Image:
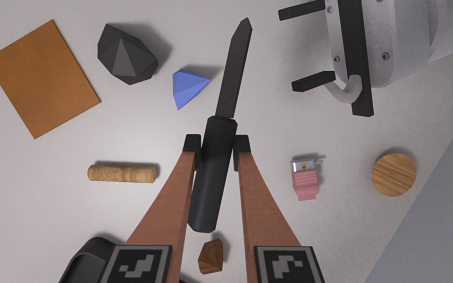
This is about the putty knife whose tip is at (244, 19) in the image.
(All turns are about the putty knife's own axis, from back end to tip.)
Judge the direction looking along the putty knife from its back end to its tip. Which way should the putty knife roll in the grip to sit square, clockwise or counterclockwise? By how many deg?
counterclockwise, 21°

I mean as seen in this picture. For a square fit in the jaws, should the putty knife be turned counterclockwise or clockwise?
counterclockwise

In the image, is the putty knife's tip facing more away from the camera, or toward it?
away
